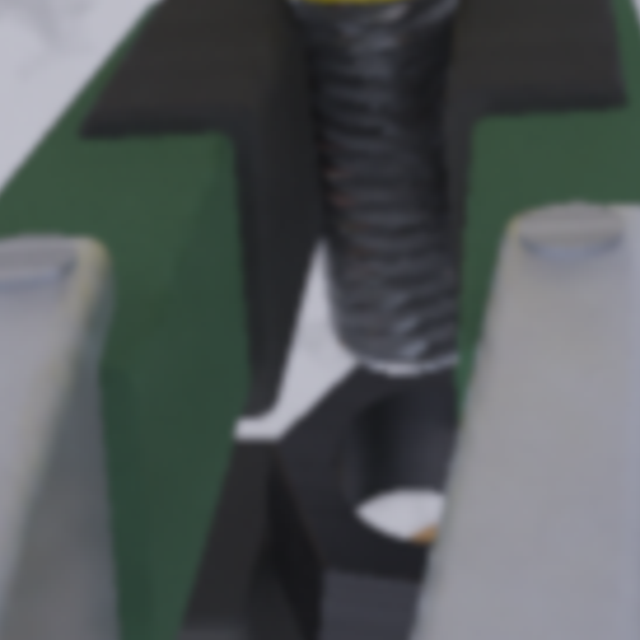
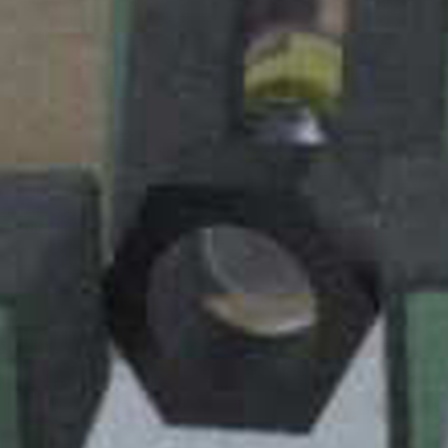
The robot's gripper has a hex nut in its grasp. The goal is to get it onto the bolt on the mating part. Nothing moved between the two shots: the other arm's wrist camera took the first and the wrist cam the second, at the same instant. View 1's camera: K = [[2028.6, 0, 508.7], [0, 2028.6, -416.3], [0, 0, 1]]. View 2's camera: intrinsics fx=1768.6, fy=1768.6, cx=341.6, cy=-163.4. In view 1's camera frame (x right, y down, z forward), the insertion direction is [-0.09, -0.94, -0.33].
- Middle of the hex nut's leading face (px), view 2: [263, 256]

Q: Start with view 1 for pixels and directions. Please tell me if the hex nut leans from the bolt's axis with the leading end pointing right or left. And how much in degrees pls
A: 9.1° right

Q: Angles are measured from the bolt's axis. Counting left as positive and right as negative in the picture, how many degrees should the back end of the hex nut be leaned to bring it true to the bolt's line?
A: -9.1°
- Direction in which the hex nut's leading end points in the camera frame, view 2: [0.19, -0.16, 0.97]
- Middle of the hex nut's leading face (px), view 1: [428, 461]
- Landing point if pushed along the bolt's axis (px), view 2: [271, 216]
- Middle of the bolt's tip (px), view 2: [272, 238]

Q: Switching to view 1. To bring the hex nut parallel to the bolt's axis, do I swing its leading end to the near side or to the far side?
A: Far side

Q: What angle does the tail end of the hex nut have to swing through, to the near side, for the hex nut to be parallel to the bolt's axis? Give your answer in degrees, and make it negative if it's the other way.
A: 6.3
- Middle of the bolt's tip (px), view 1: [416, 316]
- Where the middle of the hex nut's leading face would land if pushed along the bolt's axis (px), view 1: [412, 335]
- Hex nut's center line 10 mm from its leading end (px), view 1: [418, 564]
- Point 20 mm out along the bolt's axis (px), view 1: [445, 546]
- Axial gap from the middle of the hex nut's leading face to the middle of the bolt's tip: 10.6 mm

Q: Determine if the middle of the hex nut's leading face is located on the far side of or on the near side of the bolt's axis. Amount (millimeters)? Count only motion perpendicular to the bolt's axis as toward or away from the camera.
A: 1.9 mm to the near side

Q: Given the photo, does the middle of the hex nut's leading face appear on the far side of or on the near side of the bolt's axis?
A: Near side

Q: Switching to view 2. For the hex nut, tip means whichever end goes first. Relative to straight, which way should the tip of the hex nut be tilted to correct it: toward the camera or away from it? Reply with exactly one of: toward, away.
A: away

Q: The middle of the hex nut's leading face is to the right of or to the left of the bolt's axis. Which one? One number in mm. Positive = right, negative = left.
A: -0.4

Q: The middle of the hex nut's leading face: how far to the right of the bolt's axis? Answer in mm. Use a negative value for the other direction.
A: -0.4

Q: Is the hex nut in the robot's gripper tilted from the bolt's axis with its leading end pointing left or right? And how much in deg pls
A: 9.1° right

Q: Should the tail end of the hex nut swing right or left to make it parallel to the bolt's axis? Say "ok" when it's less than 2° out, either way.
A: Right
